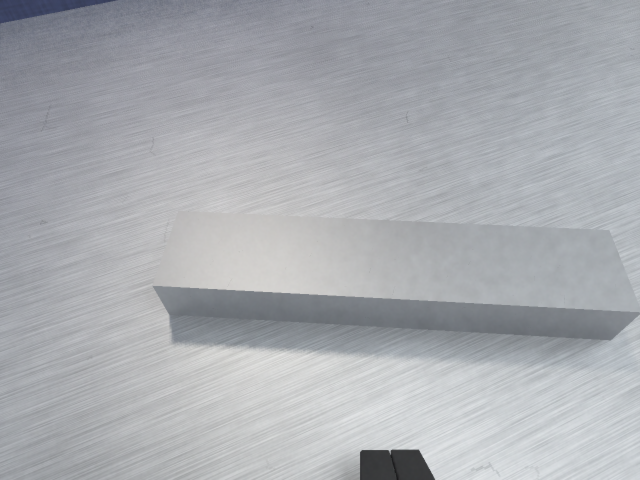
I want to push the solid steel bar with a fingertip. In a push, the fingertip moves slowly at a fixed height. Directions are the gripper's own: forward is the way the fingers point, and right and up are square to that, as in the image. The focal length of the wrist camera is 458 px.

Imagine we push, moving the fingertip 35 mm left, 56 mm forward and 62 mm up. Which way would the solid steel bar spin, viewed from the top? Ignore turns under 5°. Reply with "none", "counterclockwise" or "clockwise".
clockwise

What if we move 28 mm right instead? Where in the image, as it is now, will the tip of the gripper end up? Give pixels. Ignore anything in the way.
[501, 471]

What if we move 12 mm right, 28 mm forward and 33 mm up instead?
[415, 319]

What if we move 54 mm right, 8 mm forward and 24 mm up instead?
[584, 367]
